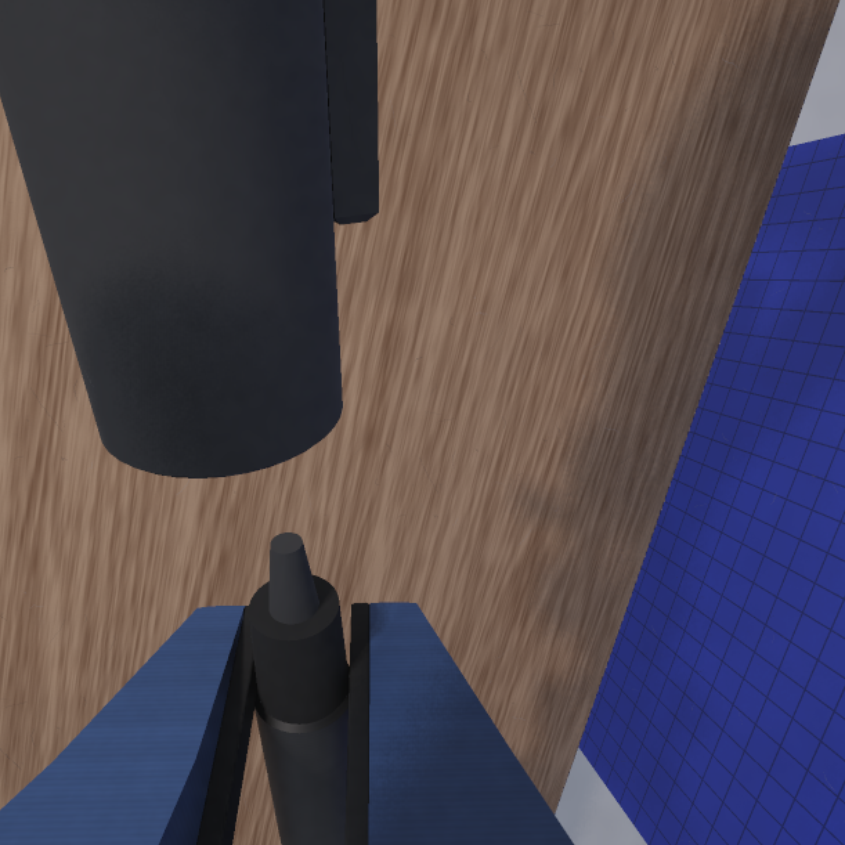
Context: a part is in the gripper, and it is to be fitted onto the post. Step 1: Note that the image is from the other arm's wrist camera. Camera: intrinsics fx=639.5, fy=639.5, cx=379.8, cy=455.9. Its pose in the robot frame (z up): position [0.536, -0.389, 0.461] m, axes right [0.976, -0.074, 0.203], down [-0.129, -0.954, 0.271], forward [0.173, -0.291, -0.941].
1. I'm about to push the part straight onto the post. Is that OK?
Not yet. Shift the part 2.9 mm right and 11.2 mm farther from the camera. Then slide it straight on.

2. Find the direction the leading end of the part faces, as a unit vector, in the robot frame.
[0.00, -0.96, -0.29]

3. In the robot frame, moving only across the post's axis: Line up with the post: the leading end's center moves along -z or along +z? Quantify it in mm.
-z, 10.8 mm

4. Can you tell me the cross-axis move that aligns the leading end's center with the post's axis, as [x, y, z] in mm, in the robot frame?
[2.7, 3.3, -10.8]

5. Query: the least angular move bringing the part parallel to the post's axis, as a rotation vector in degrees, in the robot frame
[0, 0, 0]

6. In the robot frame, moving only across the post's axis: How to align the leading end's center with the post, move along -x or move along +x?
+x
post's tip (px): [286, 542]
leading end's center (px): [225, 413]
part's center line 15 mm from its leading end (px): [178, 124]
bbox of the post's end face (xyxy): [270, 532, 302, 553]
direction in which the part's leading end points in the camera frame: [0.01, 0.84, 0.55]
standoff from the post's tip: 20.0 mm
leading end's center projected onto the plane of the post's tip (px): [264, 644]
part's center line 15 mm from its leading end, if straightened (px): [177, 125]
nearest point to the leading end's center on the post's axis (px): [260, 335]
